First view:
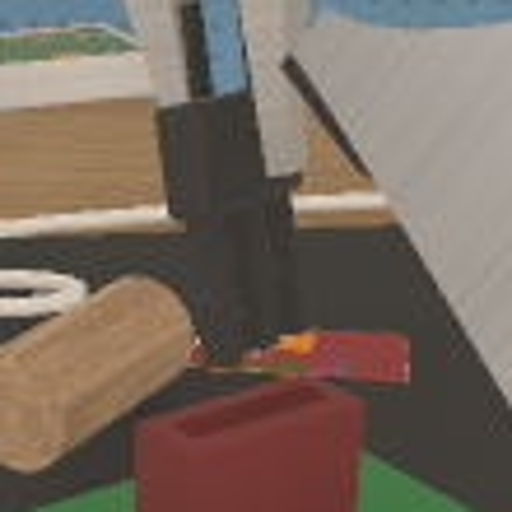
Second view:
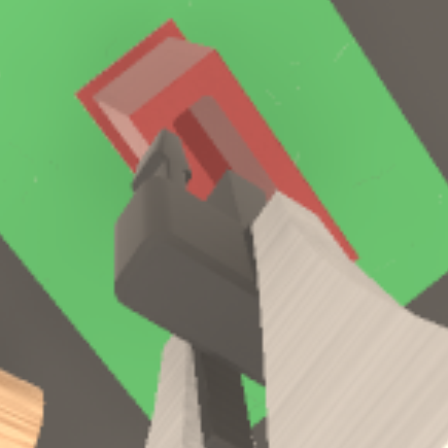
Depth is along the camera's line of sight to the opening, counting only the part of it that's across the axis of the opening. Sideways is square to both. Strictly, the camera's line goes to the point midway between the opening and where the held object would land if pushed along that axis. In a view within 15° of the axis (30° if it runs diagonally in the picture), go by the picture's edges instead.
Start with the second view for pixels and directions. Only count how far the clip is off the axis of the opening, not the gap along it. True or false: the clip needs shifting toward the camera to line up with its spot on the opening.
False

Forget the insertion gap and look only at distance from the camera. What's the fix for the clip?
Move it away from the camera.

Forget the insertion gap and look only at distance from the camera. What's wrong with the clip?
Too close to the camera.

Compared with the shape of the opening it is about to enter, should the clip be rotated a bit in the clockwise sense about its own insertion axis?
Yes

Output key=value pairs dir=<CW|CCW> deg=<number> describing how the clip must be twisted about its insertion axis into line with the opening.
dir=CW deg=22

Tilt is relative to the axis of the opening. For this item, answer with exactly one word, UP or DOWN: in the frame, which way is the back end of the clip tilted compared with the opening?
DOWN

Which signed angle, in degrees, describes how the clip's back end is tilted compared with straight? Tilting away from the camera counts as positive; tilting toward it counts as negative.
-5°
